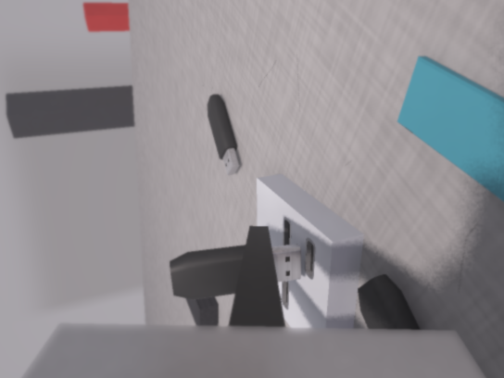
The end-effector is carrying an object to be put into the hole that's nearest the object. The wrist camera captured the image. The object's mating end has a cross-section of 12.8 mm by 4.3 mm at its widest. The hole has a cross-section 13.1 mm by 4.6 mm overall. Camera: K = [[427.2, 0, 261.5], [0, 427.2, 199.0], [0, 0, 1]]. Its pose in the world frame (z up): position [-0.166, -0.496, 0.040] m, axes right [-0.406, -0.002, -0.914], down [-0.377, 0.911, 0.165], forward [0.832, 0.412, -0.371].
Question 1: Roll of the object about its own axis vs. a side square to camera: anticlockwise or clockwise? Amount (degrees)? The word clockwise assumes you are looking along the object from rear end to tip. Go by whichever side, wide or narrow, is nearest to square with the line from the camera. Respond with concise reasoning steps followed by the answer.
Across its tip, its midline runs from [299, 245] to [299, 277]
Square to the camera, that would run from [297, 243] to [302, 279]
So it's rolled about 32° clockwise
Answer: 32 degrees clockwise

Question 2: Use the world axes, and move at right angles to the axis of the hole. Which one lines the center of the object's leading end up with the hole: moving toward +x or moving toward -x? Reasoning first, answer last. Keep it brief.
Move toward the bottom of the picture ≈ -0.1 mm, along [-0.59, 0.81, 0.00]
Move away from the viewer ≈ -3.6 mm, along [0.81, 0.59, 0.00]
x: -0.1 × -0.59 + -3.6 × 0.81 = -2.9 mm
Answer: -x

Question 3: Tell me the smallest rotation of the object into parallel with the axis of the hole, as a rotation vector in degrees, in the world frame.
[2, -13, 0]

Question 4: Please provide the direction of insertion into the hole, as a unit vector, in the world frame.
[0.00, 0.00, -1.00]

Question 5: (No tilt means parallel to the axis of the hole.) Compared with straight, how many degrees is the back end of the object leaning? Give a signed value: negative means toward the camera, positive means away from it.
+12°

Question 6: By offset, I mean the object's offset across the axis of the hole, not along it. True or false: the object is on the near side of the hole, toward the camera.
False

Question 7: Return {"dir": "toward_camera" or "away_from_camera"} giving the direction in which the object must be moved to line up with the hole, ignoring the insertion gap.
{"dir": "toward_camera"}

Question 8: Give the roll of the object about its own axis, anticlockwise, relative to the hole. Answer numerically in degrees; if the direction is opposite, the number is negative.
+2

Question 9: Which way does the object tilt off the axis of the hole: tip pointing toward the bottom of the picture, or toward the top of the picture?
Down

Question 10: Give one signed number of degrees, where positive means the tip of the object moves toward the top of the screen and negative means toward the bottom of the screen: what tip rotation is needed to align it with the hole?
6
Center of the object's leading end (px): [299, 261]
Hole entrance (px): [309, 258]
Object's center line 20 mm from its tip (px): [242, 268]
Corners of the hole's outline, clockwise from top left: [307, 238], [314, 245], [312, 278], [305, 271]
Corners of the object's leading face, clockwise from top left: [298, 242], [301, 248], [301, 280], [298, 273]
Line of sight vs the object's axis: 77 degrees
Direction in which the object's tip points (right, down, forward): [0.98, -0.10, 0.16]
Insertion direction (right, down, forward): [0.91, -0.17, 0.37]
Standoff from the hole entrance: 2.2 mm
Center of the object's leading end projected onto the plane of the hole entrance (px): [305, 260]
